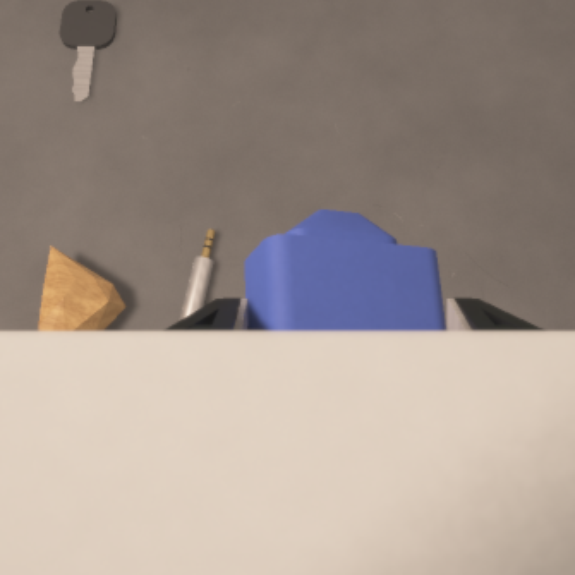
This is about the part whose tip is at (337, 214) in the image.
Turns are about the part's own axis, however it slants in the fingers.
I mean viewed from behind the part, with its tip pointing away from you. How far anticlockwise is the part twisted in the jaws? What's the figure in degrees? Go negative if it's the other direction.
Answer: -22
